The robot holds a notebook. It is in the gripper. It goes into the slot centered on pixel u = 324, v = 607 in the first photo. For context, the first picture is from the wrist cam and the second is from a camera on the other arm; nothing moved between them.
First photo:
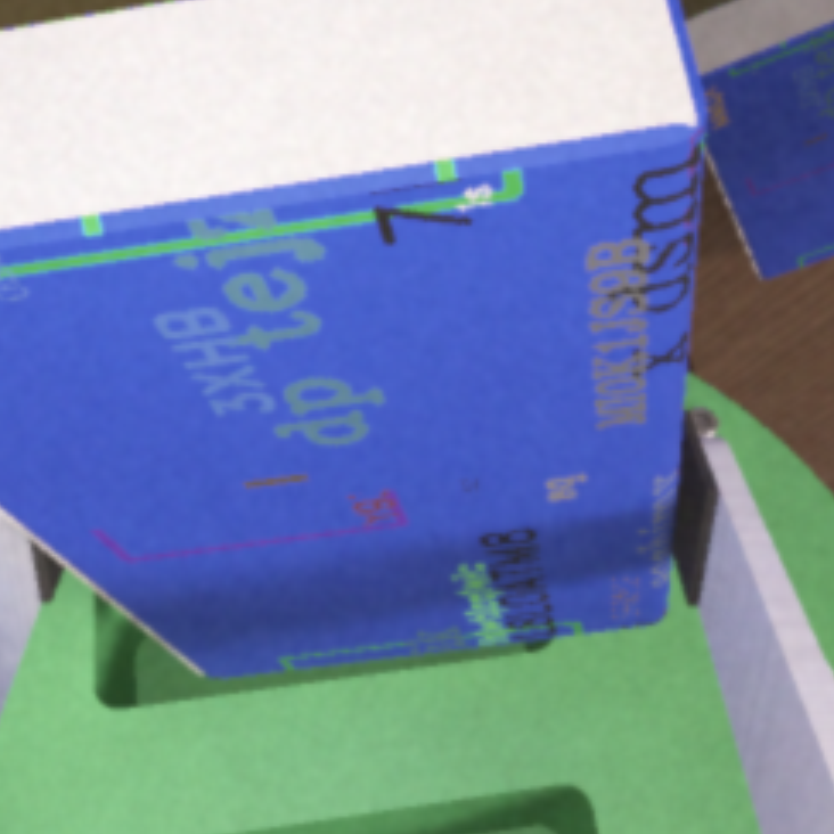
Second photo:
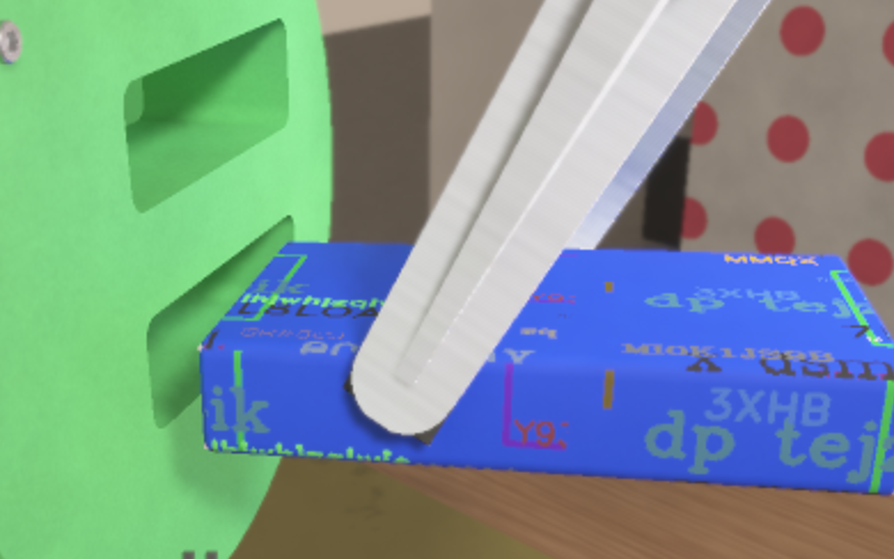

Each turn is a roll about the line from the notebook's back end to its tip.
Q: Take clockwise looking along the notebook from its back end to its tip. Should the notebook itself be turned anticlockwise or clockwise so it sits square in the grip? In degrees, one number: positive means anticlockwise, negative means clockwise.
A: -5
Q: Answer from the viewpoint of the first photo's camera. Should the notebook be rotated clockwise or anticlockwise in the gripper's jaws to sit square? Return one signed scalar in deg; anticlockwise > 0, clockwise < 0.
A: -5
